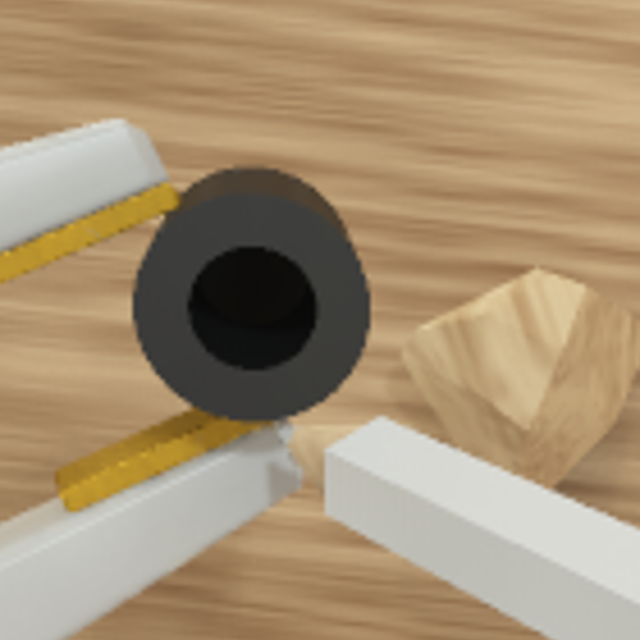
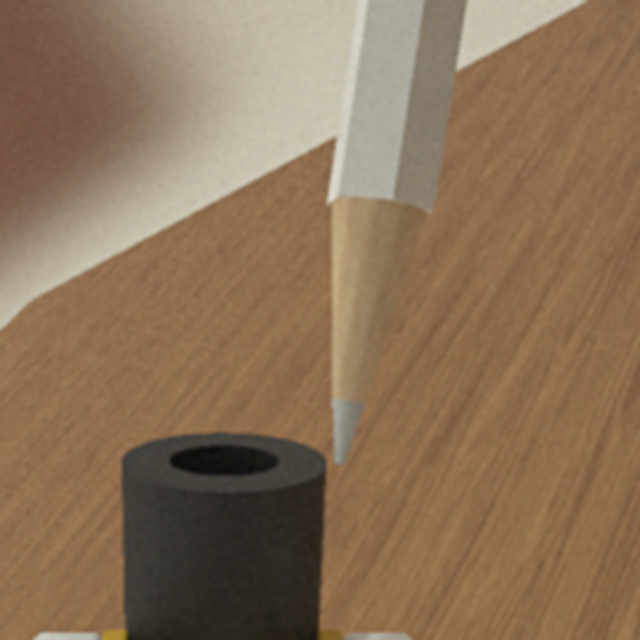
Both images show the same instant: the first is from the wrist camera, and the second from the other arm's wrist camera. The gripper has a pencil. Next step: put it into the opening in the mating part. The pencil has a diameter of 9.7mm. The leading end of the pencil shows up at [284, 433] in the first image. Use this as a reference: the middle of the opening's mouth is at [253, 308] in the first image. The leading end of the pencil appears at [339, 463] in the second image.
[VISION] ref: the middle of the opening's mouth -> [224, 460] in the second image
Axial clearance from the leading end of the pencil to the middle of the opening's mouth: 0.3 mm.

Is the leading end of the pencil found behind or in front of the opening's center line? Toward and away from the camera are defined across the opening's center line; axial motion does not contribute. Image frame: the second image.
In front
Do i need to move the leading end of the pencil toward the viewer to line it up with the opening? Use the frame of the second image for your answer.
No
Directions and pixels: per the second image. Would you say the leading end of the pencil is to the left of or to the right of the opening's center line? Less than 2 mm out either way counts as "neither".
Right
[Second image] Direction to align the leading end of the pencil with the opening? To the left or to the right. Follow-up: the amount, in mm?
10 mm left
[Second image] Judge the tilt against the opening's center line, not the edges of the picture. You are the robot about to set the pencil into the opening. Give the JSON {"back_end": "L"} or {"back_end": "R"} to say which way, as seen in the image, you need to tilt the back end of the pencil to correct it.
{"back_end": "L"}
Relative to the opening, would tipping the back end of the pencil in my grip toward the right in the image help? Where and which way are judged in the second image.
No
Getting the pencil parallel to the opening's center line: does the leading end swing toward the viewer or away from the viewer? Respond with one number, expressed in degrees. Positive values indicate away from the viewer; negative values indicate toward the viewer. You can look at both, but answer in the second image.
16
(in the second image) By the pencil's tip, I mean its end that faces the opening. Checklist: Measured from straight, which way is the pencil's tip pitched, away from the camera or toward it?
The tip is pitched 16° toward the camera.
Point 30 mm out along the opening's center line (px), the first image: [252, 351]
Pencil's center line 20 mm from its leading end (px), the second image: [374, 237]
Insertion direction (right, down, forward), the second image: [0.00, 0.92, 0.40]
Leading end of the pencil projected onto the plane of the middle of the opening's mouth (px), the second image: [339, 467]
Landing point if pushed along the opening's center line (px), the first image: [284, 432]
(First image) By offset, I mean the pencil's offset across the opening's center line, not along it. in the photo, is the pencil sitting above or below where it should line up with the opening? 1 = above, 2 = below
2
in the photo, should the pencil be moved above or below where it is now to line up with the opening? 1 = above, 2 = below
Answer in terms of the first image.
1
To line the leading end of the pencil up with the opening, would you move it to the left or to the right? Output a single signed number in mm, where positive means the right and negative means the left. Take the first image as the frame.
-2
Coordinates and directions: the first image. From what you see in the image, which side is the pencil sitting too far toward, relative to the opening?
The right
